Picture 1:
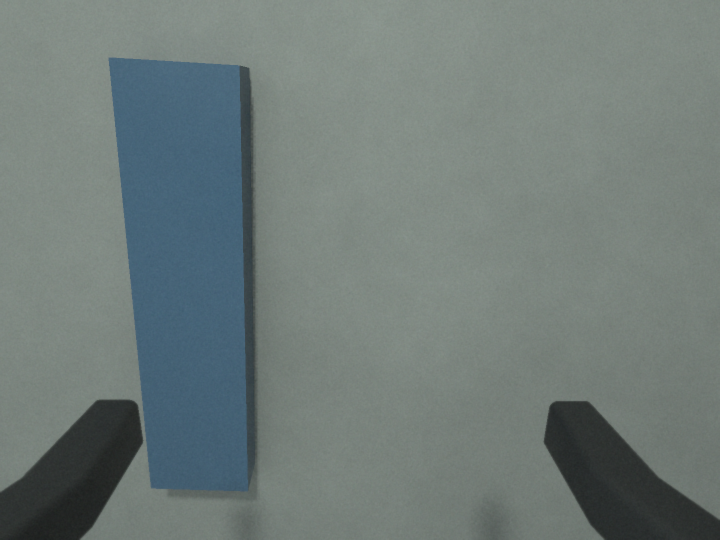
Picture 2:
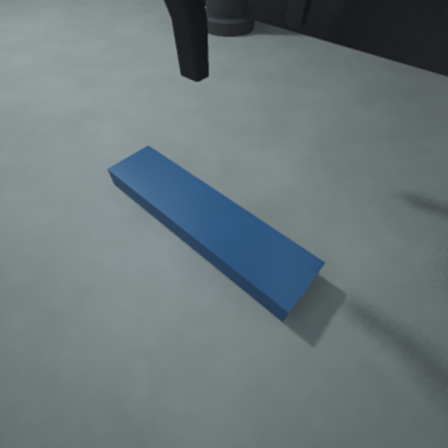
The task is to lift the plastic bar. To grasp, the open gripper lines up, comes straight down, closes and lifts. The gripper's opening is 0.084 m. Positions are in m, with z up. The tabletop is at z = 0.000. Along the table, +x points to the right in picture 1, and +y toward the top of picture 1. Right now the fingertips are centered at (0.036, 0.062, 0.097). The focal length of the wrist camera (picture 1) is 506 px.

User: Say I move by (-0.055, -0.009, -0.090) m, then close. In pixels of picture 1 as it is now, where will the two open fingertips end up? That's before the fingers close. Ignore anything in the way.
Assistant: (90, 296) and (314, 298)

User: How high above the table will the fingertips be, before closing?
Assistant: 0.007 m

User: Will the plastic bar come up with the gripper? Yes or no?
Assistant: Yes
